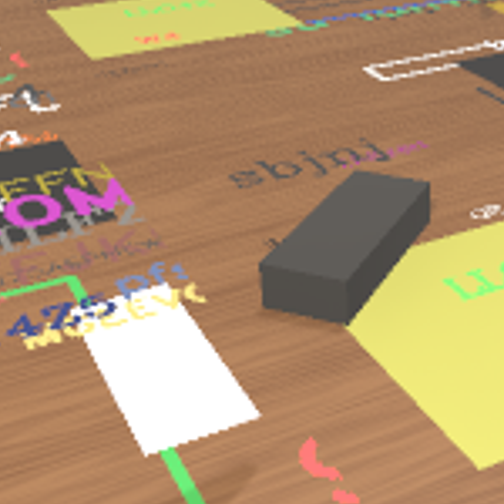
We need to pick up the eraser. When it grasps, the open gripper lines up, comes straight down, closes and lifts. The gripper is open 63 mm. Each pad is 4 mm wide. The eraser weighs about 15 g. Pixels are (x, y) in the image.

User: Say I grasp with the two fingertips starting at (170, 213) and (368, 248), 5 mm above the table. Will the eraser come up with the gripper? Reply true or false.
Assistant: false
